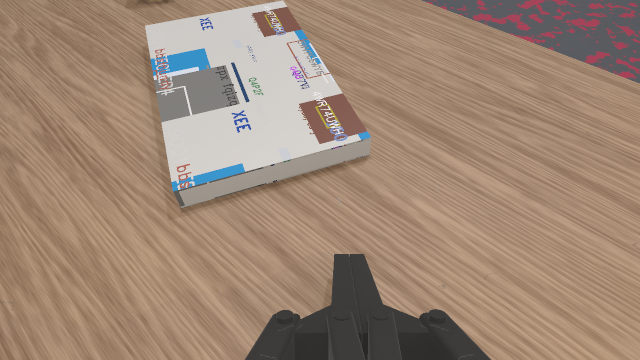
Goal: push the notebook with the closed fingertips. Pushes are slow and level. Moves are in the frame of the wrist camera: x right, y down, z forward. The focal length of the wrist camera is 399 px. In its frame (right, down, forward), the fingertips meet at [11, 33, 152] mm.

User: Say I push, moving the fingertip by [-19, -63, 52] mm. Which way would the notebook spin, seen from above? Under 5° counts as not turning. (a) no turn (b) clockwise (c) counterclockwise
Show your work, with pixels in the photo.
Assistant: The push goes from [349, 266] to [304, 121].
In the photo, it goes mostly up.
The center of mass is at [242, 82].
The push's line passes right of the center of mass.
Pushing up, right of the center of mass, turns it counterclockwise.
Answer: c

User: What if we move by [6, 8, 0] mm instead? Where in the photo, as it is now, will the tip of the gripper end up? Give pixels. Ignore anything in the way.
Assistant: [365, 287]

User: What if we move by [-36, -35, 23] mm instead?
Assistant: [262, 176]

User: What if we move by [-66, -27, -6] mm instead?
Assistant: [169, 196]
